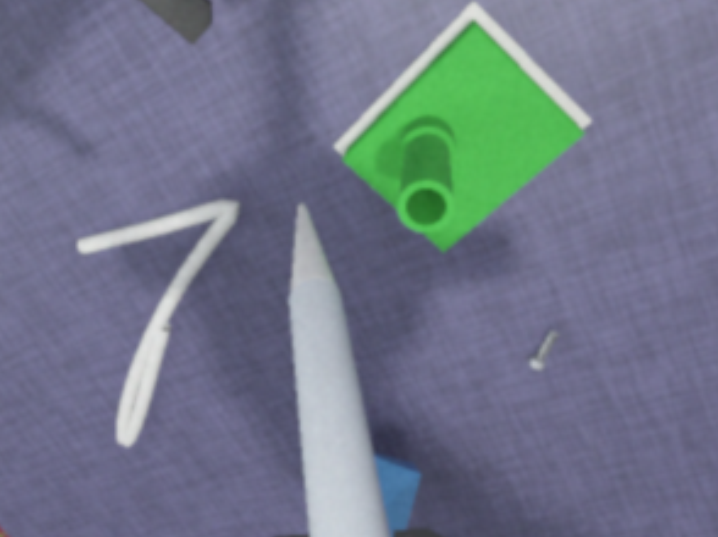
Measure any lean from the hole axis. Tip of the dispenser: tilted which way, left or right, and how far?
15° to the left
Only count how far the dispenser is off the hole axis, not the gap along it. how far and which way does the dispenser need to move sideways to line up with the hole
32.8 mm right
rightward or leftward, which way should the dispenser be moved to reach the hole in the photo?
rightward
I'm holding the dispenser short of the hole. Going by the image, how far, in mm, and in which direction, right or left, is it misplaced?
32.8 mm, left
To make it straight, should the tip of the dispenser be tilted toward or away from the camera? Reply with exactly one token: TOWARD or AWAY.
AWAY
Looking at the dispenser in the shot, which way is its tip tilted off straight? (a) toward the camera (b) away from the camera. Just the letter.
a
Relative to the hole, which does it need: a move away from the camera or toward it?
toward
